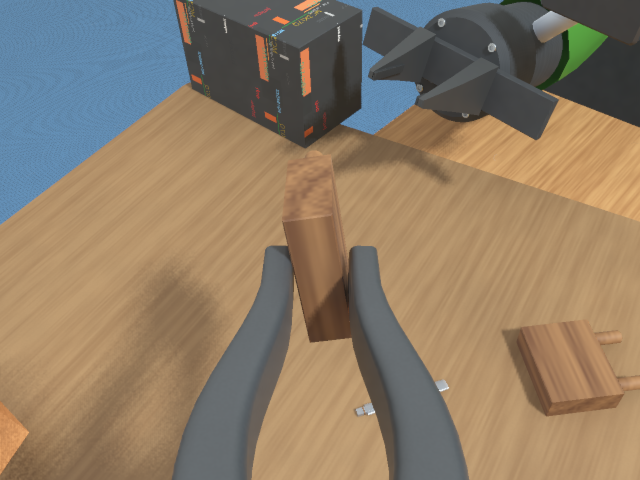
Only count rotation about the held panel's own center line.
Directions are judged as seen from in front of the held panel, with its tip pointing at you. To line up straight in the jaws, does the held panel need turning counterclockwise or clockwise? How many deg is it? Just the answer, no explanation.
counterclockwise, 9°
